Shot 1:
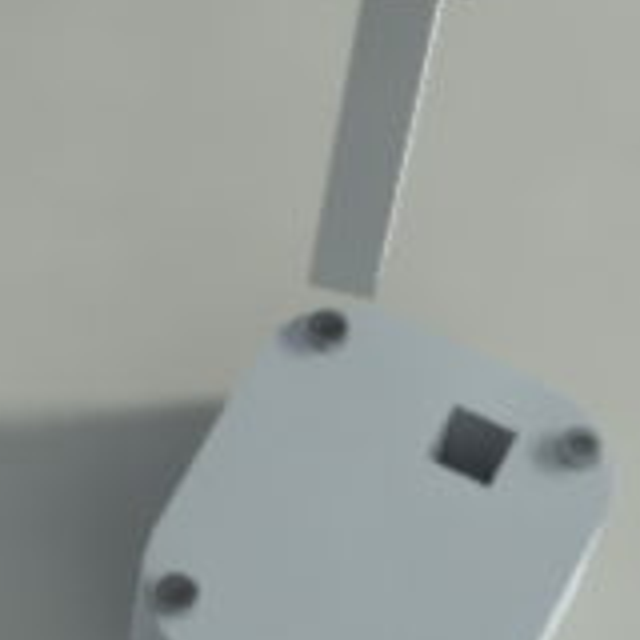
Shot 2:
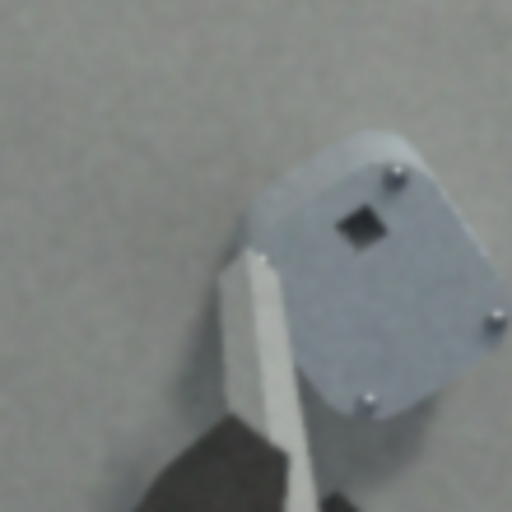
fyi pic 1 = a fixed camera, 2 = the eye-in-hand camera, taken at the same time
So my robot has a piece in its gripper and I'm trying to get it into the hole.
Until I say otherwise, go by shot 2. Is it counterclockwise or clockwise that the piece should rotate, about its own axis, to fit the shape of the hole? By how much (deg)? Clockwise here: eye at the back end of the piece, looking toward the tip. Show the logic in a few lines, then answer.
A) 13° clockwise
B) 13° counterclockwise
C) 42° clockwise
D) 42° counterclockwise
Across its tip, its midline runs from (234, 287) to (262, 259)
Matched to the hole, that would run from (231, 284) to (265, 263)
So it's rolled about 13° counterclockwise
Final answer: A
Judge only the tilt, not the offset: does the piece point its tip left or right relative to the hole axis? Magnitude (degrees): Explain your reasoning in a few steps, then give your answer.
Tip at (248, 273)
50 mm back along its center line: (265, 421)
If it were straight, that would be at (269, 418)
The difference has a component of 5.3 px left
At about 7.32 px/mm, that's 5.3 / 7.32 = 0.7 mm
Its back end leans asin(0.7 / 50) = 1° that way, so its tip points right
Final answer: Right, 1°
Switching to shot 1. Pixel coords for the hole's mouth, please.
(471, 445)
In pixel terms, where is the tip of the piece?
(347, 264)
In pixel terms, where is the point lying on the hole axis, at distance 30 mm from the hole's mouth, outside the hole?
(516, 305)
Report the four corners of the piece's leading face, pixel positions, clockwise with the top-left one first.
(322, 228), (388, 244), (373, 300), (306, 284)
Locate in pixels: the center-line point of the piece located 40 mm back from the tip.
(390, 54)
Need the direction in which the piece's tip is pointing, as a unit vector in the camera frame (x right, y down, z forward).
[0.04, 0.46, 0.89]
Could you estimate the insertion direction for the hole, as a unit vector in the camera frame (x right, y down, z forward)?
[0.03, 0.45, 0.89]
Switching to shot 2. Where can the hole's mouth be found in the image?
(361, 229)
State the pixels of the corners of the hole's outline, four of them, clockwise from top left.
(333, 225), (367, 202), (390, 233), (355, 256)
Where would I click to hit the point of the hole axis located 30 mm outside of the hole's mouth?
(388, 298)
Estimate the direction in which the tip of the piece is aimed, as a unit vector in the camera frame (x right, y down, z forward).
[-0.10, -0.21, 0.97]
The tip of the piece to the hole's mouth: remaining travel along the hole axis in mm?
8.9 mm
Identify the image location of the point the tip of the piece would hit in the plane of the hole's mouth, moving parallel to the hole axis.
(245, 254)
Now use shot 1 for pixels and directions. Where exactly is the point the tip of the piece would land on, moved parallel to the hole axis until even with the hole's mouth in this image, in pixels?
(337, 306)
